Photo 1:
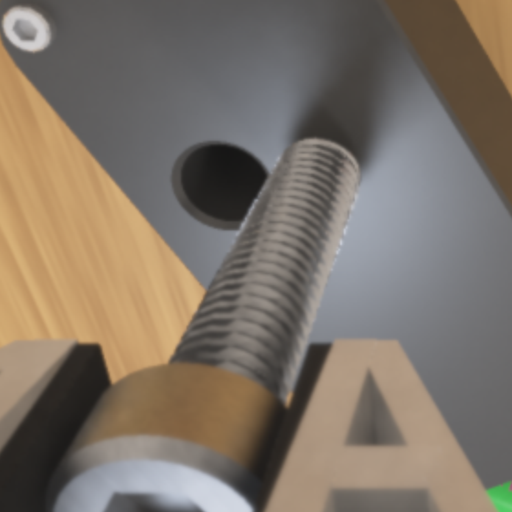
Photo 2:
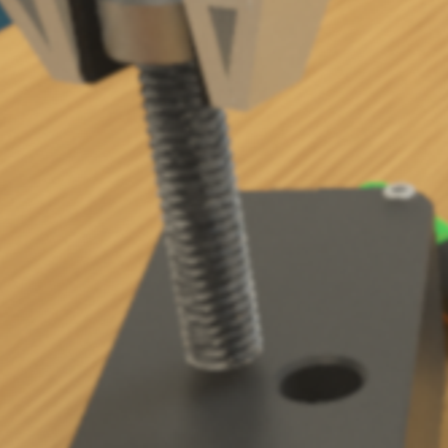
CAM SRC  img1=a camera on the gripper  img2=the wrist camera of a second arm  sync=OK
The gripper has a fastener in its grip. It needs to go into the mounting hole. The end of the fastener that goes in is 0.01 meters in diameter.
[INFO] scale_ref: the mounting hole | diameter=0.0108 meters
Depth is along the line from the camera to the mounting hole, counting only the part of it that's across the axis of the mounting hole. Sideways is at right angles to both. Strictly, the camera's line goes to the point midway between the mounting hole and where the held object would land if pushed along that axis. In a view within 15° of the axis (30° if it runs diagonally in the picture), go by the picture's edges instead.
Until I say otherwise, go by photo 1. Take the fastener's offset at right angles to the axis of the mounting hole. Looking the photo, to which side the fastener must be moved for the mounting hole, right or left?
Left
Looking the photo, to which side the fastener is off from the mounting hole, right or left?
Right
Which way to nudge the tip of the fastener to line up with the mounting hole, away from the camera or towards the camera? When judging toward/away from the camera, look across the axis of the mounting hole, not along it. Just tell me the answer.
Away
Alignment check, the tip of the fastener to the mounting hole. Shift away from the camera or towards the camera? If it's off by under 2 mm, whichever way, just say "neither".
Away
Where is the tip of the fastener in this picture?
(319, 173)
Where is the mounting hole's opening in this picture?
(223, 187)
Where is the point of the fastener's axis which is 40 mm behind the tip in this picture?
(205, 433)
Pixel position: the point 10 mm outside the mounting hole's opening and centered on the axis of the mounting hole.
(192, 231)
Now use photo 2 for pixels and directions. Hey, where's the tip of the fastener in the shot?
(224, 353)
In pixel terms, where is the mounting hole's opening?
(320, 378)
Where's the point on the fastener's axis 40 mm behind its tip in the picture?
(174, 50)
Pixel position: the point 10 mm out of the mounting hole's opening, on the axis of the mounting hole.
(312, 309)
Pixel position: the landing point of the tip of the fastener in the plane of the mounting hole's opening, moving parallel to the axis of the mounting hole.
(226, 368)
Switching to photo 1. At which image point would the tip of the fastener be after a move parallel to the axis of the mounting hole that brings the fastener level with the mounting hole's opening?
(324, 165)
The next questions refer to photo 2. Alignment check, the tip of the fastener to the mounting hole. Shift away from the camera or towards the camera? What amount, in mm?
Towards, 5.5 mm
